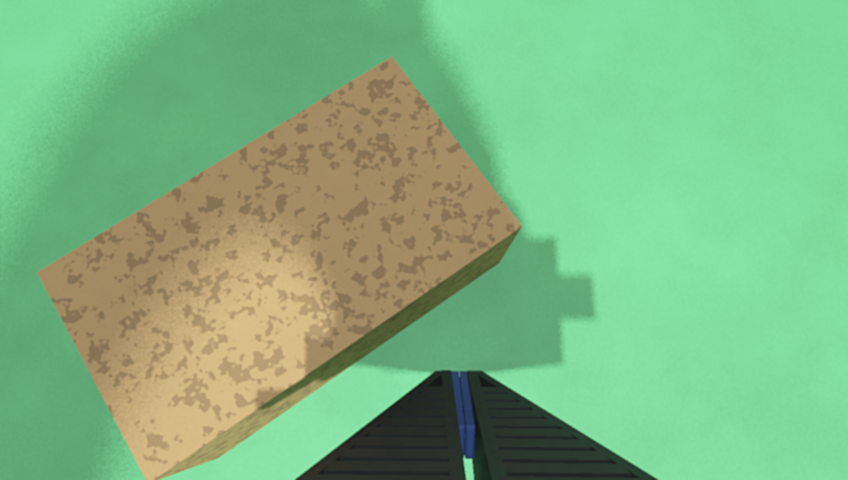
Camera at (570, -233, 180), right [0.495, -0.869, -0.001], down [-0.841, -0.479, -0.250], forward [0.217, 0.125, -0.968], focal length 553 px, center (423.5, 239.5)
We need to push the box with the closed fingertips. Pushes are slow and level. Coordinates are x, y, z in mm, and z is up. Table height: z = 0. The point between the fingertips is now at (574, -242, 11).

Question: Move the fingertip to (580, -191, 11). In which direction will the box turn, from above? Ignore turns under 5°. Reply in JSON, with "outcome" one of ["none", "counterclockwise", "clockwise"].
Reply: {"outcome": "none"}
